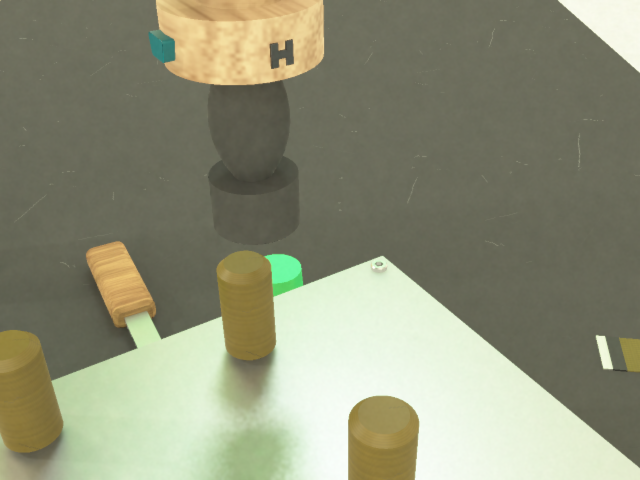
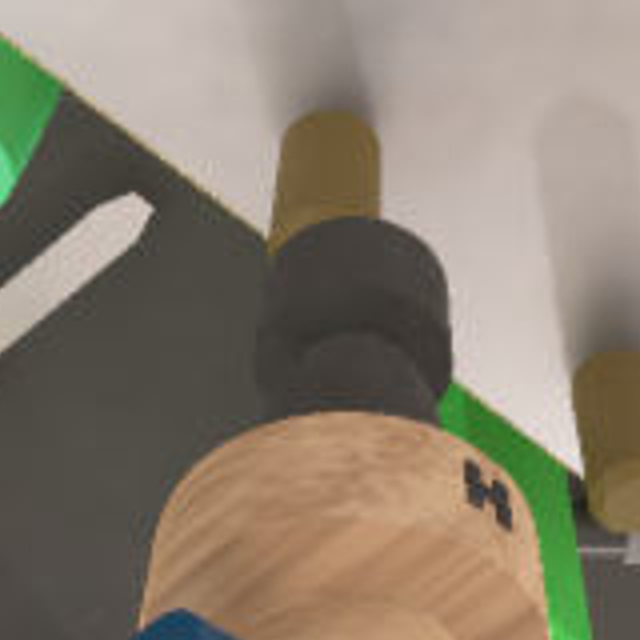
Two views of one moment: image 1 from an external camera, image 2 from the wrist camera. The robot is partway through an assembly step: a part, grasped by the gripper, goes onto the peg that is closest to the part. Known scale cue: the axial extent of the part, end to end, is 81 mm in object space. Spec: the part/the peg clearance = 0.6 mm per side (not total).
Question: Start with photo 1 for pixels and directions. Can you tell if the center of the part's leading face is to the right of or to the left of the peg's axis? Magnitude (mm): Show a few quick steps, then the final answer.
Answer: Leading end at (257, 221), peg at (243, 261)
Gap along the axis ≈ 16.4 mm
Pushed straight on, it lands at (261, 274)
Its miss has a component of 16.5 px right
Scale that way ≈ 3.79 px/mm
Offset = 16.5 / 3.79 = 4.4 mm
So: 4.4 mm right
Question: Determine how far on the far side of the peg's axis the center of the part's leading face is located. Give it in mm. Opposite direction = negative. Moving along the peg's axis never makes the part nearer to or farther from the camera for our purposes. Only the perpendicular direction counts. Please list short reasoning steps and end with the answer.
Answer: Photo 1: leading end at (257, 221), peg at (243, 261)
Photo 2: leading end at (355, 293), peg at (324, 263)
Let g be the gap along the axis, d the offset away from photo 1's camera, and s the offset to the right in photo 1
s ≈ 4.4 mm
In photo 1 it looks 9.7 mm out along the axis: 0.82 g + 0.57 d - 0.01 s = 9.7
In photo 2 it looks 3.9 mm across the axis (right is positive): -0.89 d - 0.45 s = 3.9
Solving: g = 16.5 mm, d = -6.6 mm
So: -6.6
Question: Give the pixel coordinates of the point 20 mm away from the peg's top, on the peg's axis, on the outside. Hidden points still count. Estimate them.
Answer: (237, 197)
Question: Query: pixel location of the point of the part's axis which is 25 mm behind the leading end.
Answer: (250, 129)
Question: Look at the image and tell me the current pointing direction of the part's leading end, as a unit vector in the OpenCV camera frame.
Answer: [0.02, 0.83, 0.55]
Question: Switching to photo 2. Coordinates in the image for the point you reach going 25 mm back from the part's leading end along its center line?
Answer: (351, 433)
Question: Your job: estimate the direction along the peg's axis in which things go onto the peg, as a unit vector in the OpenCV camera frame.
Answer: [-0.06, -0.54, 0.84]
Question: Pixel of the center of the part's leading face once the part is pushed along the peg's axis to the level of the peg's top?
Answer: (357, 219)
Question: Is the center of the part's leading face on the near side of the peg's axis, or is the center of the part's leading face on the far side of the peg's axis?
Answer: Near side
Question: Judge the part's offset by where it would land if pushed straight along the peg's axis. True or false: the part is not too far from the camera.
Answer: True
